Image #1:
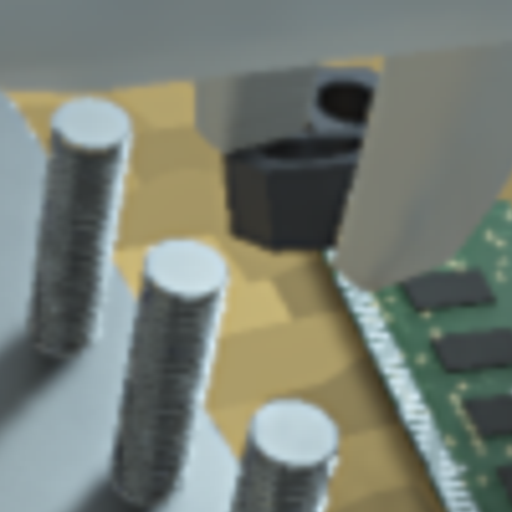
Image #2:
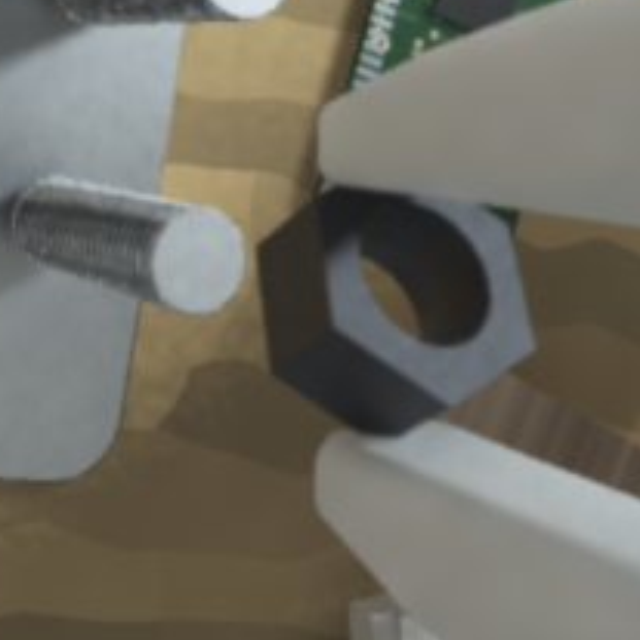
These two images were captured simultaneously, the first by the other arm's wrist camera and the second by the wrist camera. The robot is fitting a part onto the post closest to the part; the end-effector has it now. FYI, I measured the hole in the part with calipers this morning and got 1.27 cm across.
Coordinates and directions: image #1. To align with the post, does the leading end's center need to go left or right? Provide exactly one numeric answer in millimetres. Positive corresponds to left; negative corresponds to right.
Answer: -2.2
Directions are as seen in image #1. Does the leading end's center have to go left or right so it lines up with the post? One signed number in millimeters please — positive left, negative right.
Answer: -2.2
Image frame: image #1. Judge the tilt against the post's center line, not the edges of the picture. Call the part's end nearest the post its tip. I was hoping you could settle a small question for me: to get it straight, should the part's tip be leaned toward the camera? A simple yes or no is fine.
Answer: No
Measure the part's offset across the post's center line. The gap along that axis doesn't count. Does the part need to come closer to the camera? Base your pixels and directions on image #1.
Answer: No.
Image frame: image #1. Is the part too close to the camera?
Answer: Yes.
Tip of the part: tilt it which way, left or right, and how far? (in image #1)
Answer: 18° to the left
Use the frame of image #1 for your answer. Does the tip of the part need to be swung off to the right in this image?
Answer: No.
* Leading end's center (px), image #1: (323, 230)
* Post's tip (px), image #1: (294, 432)
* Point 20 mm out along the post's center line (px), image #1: (320, 324)
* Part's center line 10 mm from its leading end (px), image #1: (315, 149)
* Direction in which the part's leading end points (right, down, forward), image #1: [0.14, 0.97, 0.22]
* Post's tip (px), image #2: (199, 262)
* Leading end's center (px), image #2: (358, 321)
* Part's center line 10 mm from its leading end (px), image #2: (424, 274)
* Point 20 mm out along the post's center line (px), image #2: (290, 288)
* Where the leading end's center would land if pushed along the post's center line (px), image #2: (170, 265)
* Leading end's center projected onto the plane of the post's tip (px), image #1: (273, 442)
